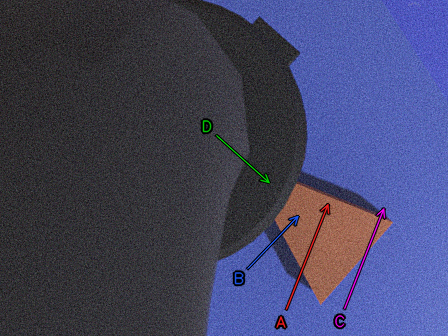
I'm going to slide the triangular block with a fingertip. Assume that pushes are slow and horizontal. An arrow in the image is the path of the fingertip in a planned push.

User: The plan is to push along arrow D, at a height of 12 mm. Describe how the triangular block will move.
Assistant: It slides along with almost no turn.
